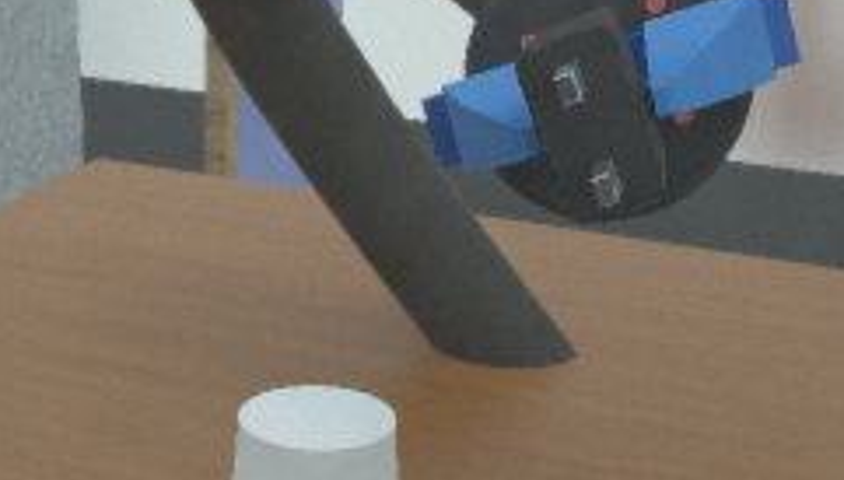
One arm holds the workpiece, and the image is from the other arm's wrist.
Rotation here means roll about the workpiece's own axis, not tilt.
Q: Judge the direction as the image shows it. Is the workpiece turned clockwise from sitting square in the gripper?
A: no

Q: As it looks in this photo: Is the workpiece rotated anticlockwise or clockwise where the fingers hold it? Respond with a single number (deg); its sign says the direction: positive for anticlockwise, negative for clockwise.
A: +5
